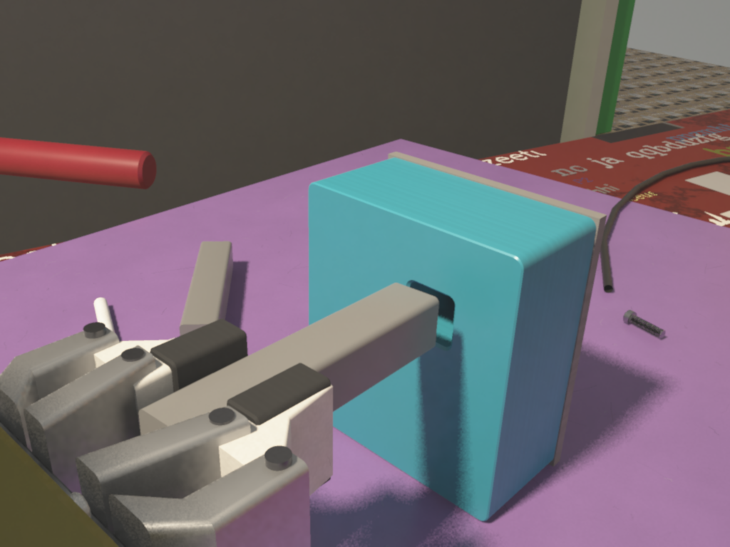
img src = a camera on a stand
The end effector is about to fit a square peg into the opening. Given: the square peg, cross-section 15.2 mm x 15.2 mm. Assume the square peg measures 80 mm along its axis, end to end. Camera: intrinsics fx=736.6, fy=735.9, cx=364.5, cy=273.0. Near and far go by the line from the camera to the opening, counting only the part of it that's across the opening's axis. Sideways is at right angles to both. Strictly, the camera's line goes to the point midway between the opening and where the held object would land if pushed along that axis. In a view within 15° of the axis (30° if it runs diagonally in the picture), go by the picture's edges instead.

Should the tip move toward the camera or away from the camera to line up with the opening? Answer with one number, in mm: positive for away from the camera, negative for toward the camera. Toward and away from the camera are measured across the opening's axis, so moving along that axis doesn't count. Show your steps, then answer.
Tip at (413, 315), opening at (428, 315)
Gap along the axis ≈ 12.0 mm
Pushed straight in, it lands at (441, 300)
Its miss has a component of 18.1 px toward the camera
Scale that way ≈ 2.52 px/mm
Offset = 18.1 / 2.52 = 7.2 mm
Answer: +7.2

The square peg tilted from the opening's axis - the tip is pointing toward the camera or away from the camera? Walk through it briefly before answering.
Tip at (413, 315)
30 mm back along its center line: (339, 357)
If it were straight, that would be at (333, 358)
The difference has a component of 5.8 px toward the camera
At about 2.5 px/mm, that's 5.8 / 2.5 = 2.3 mm
Its back end leans asin(2.3 / 30) = 4° that way, so its tip points away from the camera
Answer: away

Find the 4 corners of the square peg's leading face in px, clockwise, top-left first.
(392, 281), (439, 298), (434, 349), (389, 330)

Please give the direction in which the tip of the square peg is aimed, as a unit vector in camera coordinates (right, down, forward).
[0.63, -0.29, 0.72]

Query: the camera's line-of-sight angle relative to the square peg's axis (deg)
42

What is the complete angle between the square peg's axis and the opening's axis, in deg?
4
